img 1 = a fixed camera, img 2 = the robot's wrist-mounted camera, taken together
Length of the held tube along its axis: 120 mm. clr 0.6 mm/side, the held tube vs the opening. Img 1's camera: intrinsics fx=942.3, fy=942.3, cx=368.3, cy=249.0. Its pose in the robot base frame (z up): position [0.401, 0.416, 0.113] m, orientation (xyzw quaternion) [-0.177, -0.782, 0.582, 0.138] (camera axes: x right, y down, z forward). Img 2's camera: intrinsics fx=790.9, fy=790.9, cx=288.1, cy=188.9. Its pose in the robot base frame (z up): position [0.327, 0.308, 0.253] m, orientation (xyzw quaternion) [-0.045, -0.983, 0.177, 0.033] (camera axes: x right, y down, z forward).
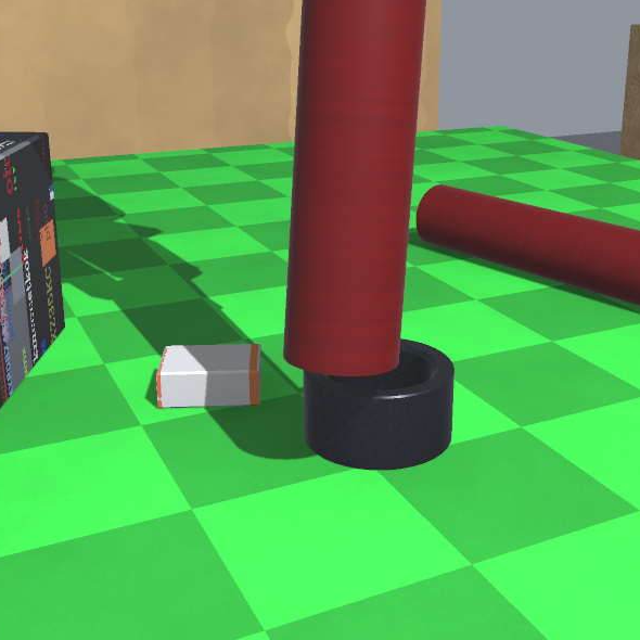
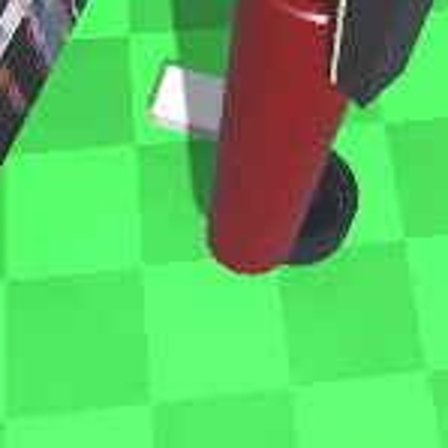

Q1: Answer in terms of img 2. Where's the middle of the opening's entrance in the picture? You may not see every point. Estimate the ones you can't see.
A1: (300, 193)
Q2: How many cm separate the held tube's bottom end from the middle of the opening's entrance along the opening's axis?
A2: 1.08 cm
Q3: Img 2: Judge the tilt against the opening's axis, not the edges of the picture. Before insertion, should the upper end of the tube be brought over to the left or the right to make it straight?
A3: left
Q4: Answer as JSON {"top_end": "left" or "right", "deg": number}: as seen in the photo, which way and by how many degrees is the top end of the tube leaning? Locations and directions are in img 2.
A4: {"top_end": "right", "deg": 4.9}
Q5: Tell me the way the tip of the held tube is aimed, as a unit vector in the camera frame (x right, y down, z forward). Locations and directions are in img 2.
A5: [-0.14, 0.42, 0.89]
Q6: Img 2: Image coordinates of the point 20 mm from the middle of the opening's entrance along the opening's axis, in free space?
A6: (304, 169)
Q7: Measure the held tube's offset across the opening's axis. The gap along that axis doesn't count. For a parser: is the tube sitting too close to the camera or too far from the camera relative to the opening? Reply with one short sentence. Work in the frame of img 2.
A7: It is too close to the camera.
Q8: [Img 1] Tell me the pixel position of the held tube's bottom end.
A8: (341, 358)
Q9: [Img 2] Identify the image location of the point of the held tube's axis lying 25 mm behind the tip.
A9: (258, 199)
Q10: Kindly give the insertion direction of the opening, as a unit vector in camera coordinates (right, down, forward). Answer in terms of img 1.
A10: [-0.01, 0.96, 0.28]
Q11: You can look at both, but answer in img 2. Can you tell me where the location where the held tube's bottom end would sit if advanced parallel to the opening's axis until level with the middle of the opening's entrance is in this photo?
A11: (249, 244)
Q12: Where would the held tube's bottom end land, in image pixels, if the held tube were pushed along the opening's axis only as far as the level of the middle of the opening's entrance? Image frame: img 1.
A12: (340, 402)
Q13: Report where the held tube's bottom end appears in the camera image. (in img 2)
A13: (249, 234)
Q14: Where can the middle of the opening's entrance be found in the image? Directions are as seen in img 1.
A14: (378, 364)
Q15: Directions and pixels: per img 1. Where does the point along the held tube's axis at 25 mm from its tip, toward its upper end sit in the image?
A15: (348, 247)
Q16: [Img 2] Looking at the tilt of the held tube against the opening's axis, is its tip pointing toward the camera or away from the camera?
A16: Toward
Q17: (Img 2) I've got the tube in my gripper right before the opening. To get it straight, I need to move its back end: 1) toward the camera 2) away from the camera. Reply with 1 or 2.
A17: 1
